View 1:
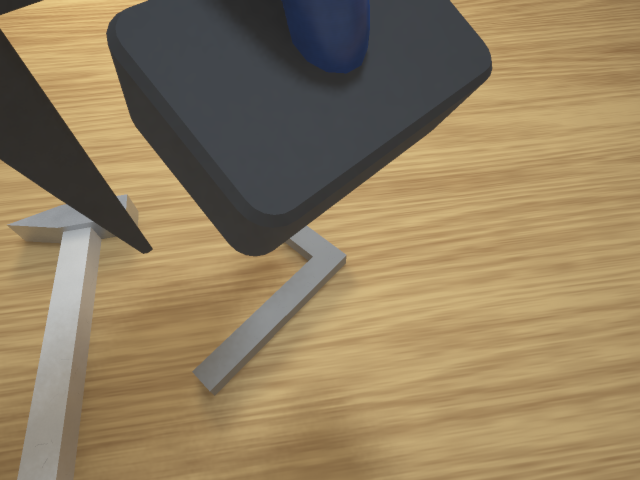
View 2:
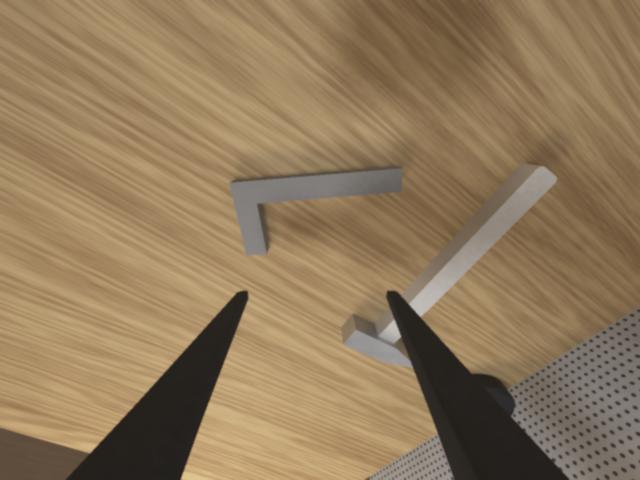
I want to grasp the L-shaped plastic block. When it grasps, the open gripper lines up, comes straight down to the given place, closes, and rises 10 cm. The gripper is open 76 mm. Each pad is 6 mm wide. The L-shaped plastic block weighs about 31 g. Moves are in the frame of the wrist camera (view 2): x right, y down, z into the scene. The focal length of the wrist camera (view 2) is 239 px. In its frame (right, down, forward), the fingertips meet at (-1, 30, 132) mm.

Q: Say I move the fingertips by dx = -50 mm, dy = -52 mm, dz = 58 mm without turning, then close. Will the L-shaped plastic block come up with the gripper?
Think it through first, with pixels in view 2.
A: Open fingertips: (207, 211) and (303, 211)
Their height above the table: 6 mm
Way in: clear.
The fingers overlap it by 6 mm from their tips.
Width at the pads: 16 mm
Once gripped, the pads press on it about 5° from head-on.
Weight: about 31 g
Center of mass: (299, 197), 41 mm horizontally from the middle of where it's gripped
The pads can hold that.
Answer: Yes.

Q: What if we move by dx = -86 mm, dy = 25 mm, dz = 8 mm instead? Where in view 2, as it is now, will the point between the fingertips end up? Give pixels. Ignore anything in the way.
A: (169, 334)

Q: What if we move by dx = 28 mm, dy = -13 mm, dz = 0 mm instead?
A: (368, 270)

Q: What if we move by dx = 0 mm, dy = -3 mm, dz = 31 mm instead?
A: (318, 278)

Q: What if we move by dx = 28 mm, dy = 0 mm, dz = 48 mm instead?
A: (356, 279)

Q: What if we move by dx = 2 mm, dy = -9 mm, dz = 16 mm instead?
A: (321, 274)

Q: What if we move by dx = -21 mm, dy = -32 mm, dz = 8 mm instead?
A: (281, 236)

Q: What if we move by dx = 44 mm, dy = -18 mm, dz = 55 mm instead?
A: (375, 255)

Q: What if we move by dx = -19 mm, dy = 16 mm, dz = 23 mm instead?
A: (288, 311)
